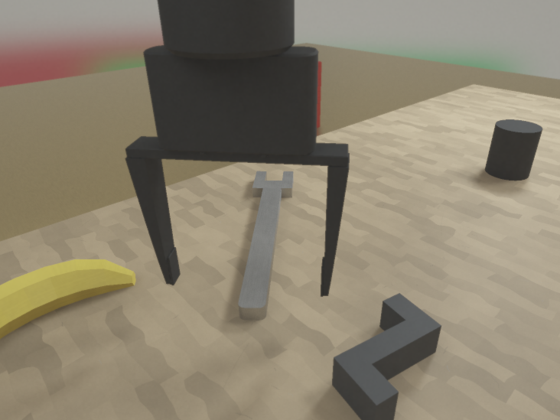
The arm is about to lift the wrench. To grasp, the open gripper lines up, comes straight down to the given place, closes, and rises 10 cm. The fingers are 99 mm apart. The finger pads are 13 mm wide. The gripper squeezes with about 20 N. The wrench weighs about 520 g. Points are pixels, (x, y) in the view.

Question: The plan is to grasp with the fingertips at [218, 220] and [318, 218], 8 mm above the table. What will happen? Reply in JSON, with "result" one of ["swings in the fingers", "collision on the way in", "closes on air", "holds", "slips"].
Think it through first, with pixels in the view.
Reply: Way in: clear.
The fingers overlap it by 4 mm from their tips.
Width at the pads: 21 mm
Once gripped, the pads press on it head-on.
Weight: about 520 g
Center of mass: [267, 221], 1 mm horizontally from the middle of where it's gripped
The pads can hold that.
Answer: {"result": "holds"}
